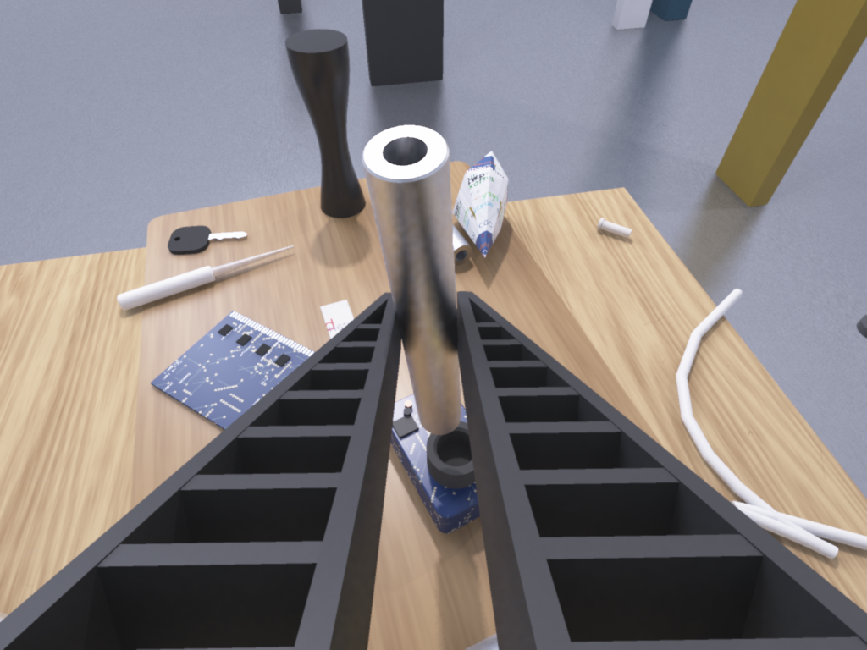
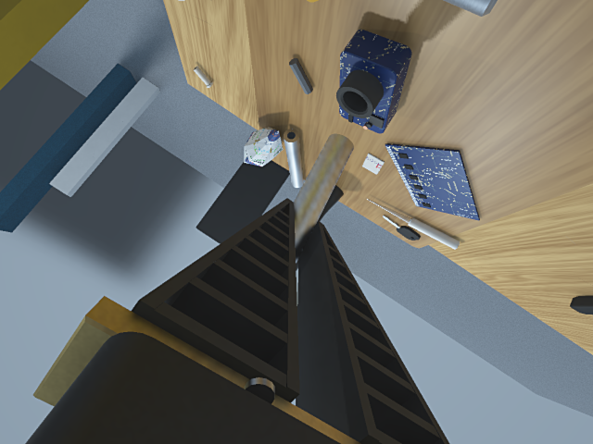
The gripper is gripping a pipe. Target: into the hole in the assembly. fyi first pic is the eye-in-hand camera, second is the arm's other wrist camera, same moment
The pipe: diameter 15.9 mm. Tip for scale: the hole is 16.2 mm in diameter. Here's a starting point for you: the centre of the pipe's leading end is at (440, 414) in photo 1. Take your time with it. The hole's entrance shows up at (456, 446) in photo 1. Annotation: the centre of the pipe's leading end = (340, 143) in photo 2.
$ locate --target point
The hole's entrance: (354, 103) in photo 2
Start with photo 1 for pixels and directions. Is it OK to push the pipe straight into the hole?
No. Tilt the pipe's back end 3.2° right and 7.2° to the far side, pivoting on its leading end. Shift the pipe 6.7 mm right. Then push it straight in.
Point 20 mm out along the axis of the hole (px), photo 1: (457, 421)
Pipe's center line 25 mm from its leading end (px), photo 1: (435, 383)
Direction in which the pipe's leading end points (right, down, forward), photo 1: [0.07, 0.56, 0.83]
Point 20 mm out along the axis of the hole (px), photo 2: (336, 129)
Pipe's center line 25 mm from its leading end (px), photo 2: (322, 178)
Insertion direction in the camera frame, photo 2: [0.53, -0.82, 0.22]
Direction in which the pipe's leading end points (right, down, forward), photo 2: [0.44, -0.84, 0.32]
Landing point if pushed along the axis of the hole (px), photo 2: (362, 110)
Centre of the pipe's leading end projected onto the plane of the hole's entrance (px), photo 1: (439, 446)
